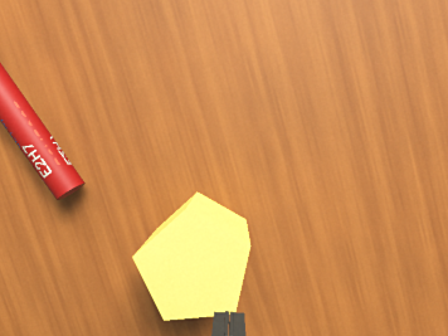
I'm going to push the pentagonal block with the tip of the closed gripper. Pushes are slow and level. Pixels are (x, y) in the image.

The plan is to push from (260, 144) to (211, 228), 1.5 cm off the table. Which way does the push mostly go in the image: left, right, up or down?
down

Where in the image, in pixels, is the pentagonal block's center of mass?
(198, 251)

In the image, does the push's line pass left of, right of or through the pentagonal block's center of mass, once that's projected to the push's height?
Through it

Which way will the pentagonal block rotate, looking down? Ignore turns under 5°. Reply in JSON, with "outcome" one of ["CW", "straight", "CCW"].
{"outcome": "straight"}
